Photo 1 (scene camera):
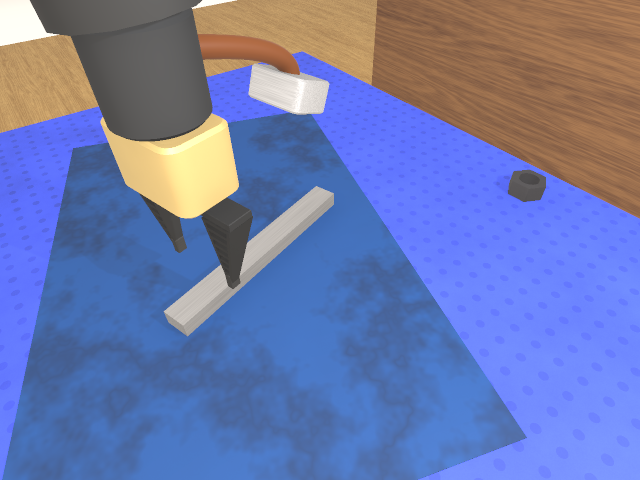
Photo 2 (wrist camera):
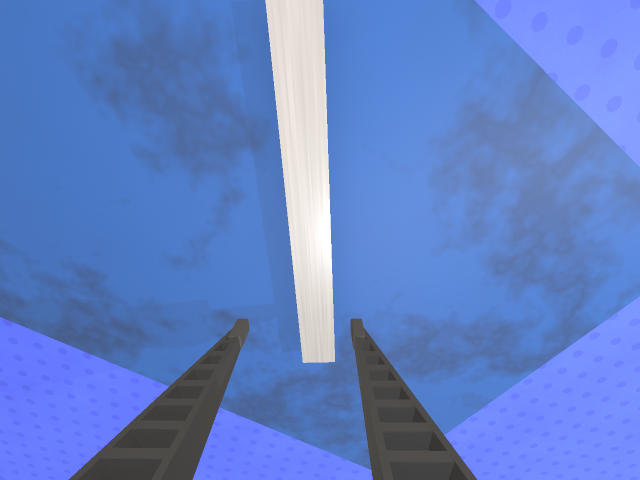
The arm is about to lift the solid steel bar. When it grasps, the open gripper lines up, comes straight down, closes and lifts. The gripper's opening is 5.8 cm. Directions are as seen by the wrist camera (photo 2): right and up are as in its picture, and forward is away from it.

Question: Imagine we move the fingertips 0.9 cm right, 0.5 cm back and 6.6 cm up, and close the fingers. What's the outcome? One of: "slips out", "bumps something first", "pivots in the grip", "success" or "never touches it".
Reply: success

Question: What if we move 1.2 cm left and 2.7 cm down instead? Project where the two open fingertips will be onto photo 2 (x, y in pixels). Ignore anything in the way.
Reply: (228, 370) and (328, 371)

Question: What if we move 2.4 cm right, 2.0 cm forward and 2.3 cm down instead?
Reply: (294, 347) and (382, 347)
